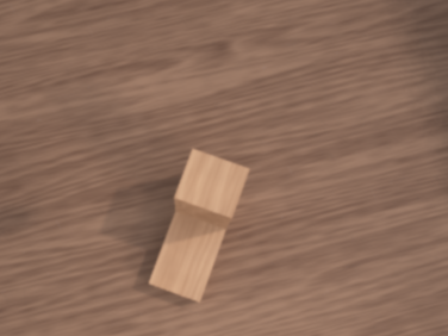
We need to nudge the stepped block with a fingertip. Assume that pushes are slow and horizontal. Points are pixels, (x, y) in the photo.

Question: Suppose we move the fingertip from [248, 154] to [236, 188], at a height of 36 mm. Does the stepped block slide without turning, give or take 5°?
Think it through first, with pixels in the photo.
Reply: In the photo, it goes mostly down.
The center of mass is at [203, 211].
The push's line passes right of the center of mass.
Pushing down, right of the center of mass, turns it clockwise.
Answer: No.
